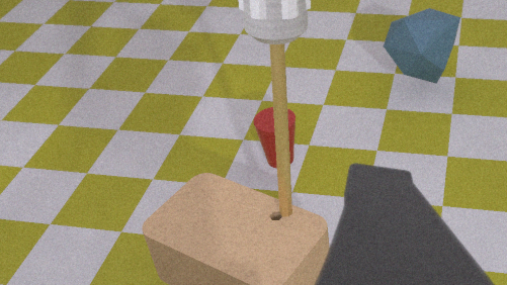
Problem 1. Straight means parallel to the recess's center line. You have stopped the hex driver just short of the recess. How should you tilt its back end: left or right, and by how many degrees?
Left, 4°
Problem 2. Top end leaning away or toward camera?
away
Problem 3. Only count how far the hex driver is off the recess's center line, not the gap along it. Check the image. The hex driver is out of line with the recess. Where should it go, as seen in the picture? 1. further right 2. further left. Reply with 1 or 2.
2
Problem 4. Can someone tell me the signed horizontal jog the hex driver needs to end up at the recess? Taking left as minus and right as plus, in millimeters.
-4.0 mm
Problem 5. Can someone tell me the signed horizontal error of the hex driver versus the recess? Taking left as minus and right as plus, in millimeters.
+4.0 mm
